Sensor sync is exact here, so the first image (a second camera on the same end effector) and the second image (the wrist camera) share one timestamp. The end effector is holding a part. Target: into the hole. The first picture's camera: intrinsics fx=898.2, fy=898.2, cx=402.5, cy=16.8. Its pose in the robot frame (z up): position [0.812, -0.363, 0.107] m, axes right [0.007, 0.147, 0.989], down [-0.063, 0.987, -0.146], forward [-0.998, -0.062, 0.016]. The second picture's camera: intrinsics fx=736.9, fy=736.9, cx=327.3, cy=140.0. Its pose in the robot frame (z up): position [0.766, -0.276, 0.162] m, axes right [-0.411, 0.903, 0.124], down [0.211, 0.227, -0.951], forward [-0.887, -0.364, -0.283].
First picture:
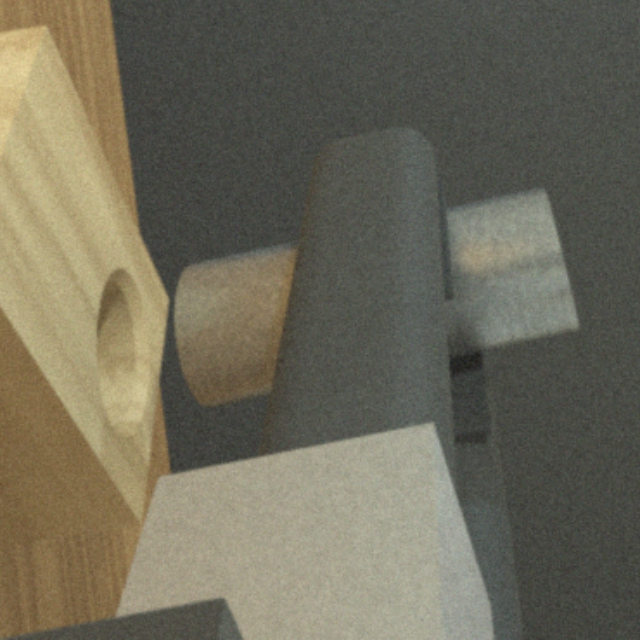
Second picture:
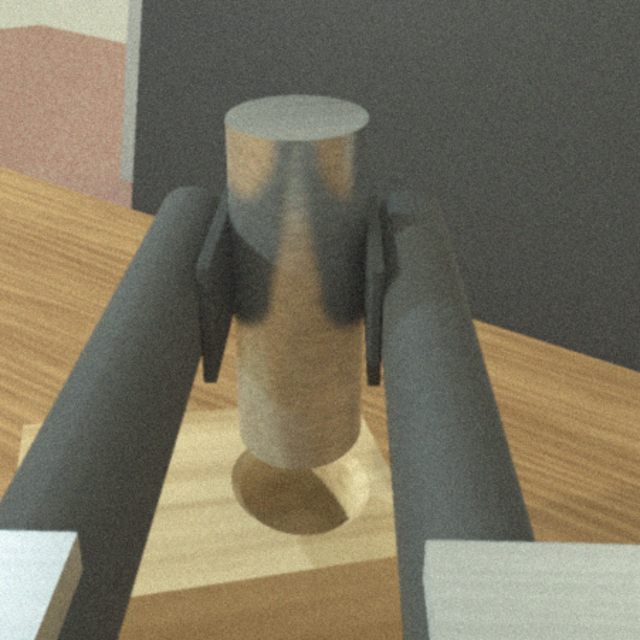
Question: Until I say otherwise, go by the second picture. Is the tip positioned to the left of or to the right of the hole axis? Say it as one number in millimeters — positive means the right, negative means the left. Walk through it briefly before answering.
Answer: Tip at (300, 423), hole at (300, 480)
Gap along the axis ≈ 14.6 mm
Pushed straight in, it lands at (292, 482)
Its miss has a component of 8.0 px to the left
Scale that way ≈ 4.84 px/mm
Offset = 8.0 / 4.84 = 1.7 mm
=> -1.7
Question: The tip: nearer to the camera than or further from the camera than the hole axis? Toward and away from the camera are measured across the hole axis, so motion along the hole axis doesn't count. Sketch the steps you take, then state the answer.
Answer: The second picture: tip at (300, 423), hole at (300, 480)
The first picture: tip at (202, 333), hole at (124, 350)
Let g be the gap along the axis, d the offset away from the second picture's camera, and s the offset to the right in the second picture
s ≈ -1.7 mm
In the second picture it looks 10.2 mm out along the axis: 0.75 g + 0.66 d = 10.2
In the first picture it looks 13.3 mm out along the axis: 0.95 g + 0.25 d + 0.18 s = 13.3
Solving: g = 14.6 mm, d = -1.2 mm
=> nearer
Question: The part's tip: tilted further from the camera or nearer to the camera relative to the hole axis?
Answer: further
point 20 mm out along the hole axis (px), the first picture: (235, 333)
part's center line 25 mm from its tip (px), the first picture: (337, 305)
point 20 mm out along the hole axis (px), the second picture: (312, 397)
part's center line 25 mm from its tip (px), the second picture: (299, 316)
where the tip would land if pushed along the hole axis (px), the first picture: (121, 346)
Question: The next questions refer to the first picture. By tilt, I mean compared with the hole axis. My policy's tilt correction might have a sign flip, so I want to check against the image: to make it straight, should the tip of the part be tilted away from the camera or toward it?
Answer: The tip should be tilted toward the camera.
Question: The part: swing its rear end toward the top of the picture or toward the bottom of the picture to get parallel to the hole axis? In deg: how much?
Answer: down, 3°
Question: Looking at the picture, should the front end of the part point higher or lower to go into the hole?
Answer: higher
